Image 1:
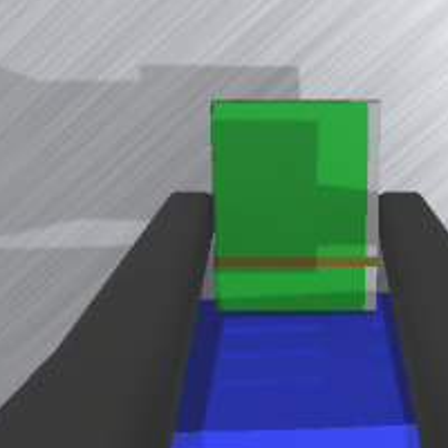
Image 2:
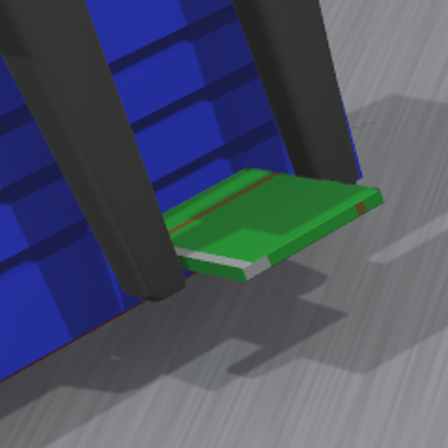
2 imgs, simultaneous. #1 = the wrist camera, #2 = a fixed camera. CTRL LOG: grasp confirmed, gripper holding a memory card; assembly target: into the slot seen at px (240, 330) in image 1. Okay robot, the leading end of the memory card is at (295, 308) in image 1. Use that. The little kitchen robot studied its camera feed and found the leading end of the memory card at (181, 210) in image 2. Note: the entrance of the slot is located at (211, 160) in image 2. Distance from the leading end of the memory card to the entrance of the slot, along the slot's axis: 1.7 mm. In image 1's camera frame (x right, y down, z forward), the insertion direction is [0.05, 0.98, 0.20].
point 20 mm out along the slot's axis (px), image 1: (231, 200)
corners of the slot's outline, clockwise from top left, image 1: (160, 329), (323, 324), (323, 330), (158, 335)
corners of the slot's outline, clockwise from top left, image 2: (141, 188), (273, 118), (277, 134), (146, 204)
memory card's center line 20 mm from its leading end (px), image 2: (263, 225)
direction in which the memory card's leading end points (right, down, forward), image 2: [-0.71, -0.11, 0.69]
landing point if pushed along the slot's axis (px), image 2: (174, 208)
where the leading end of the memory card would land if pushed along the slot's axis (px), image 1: (296, 319)

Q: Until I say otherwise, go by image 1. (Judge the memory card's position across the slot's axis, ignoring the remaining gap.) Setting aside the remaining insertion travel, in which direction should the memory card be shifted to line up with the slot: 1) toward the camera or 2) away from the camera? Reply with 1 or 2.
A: 1

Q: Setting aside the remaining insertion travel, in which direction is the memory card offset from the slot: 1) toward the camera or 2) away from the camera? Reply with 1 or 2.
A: 2

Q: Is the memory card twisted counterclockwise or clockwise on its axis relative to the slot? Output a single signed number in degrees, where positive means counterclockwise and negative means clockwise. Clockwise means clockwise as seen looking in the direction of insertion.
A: 1.6

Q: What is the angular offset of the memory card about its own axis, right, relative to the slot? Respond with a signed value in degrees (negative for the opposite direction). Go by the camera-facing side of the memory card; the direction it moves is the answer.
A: 1.6

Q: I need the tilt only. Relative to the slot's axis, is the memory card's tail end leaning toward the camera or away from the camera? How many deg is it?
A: 4.2° toward

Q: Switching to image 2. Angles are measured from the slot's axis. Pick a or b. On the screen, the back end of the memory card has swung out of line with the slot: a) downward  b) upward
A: b
